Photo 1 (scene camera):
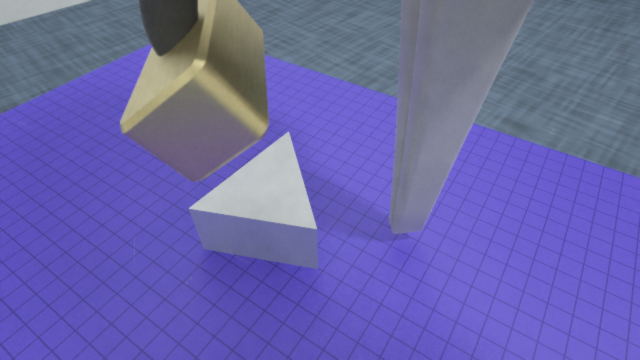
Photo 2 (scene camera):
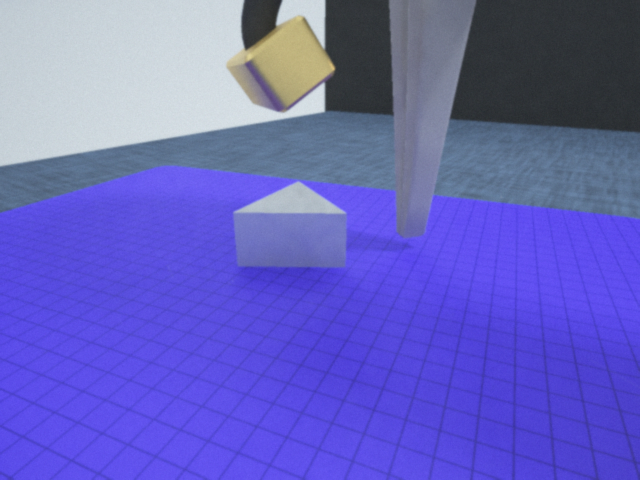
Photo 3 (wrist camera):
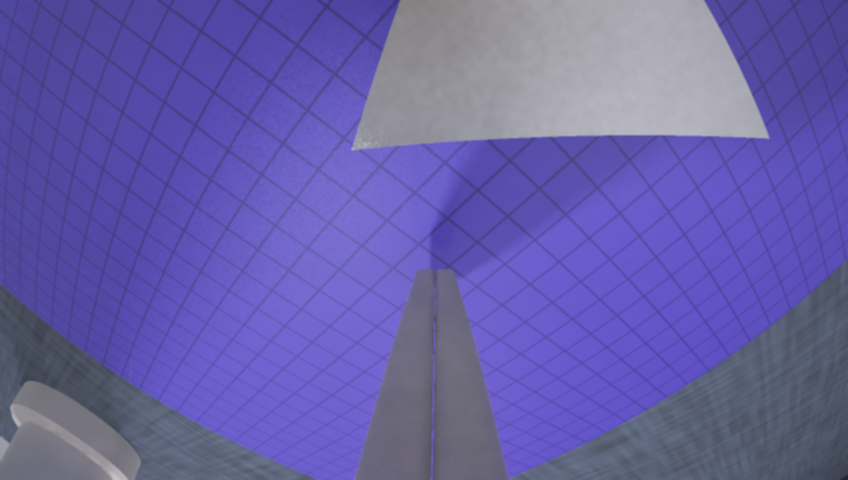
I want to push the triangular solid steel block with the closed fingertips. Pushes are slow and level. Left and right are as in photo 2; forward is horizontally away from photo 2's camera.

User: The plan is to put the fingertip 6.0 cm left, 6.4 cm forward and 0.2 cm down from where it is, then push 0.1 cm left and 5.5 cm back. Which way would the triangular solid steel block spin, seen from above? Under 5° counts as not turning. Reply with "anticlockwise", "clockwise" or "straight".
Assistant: straight
